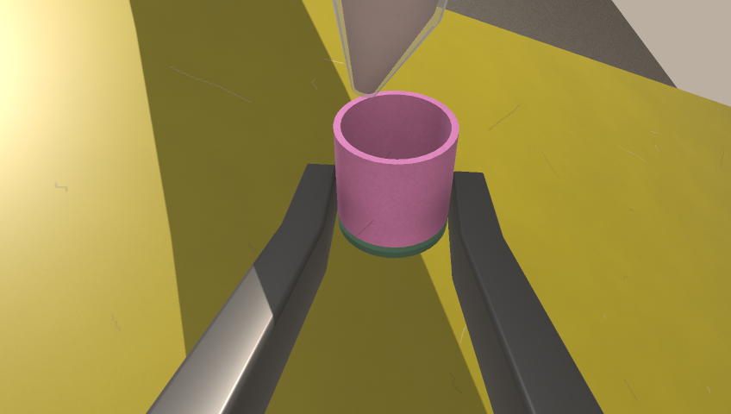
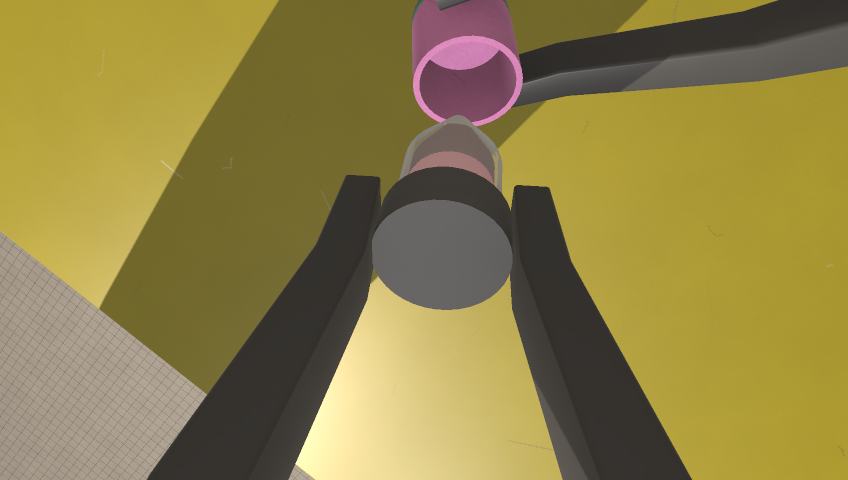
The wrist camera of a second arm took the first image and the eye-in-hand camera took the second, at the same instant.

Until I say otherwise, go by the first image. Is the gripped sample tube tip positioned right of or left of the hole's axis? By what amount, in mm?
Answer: 7.7 mm left
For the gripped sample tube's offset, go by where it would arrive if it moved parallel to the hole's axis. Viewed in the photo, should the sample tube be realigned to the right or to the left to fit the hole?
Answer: Right
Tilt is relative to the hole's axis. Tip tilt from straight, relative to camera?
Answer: 2° toward the camera.
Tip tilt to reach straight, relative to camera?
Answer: 2° away from the camera.
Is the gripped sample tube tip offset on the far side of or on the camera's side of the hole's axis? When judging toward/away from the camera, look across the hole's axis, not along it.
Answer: far side
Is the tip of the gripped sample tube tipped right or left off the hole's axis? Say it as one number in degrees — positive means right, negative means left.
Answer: -13
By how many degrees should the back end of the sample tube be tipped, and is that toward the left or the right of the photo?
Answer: 13°, toward the left.
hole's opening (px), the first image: (395, 124)
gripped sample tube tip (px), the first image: (364, 90)
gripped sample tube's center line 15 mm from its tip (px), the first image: (378, 32)
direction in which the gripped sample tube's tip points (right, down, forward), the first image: [-0.22, 0.72, 0.65]
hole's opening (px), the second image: (467, 84)
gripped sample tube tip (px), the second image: (458, 125)
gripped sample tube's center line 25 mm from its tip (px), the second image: (452, 173)
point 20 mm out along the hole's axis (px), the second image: (473, 132)
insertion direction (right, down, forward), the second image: [-0.02, -0.75, 0.66]
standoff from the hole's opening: 5.1 mm
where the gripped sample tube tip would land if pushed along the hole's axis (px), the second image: (457, 113)
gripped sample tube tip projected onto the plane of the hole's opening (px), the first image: (364, 108)
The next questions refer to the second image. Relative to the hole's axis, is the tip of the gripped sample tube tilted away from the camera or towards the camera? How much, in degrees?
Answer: 12 deg away
